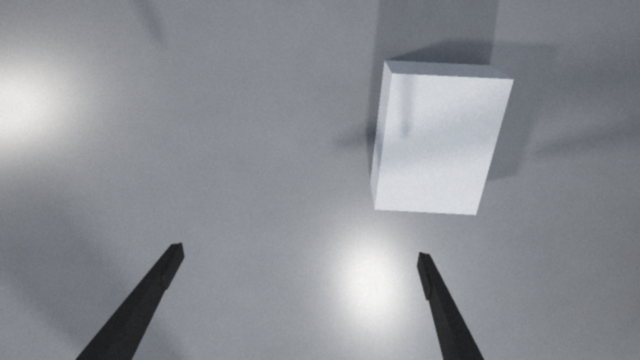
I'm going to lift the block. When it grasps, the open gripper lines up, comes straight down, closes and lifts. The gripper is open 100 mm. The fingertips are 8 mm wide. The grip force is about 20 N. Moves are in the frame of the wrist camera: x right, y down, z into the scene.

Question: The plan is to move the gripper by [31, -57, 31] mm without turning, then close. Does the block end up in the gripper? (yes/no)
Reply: no

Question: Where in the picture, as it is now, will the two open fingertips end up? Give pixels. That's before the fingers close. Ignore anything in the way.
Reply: [266, 127] and [464, 133]

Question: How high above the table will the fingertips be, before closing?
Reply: 11 mm
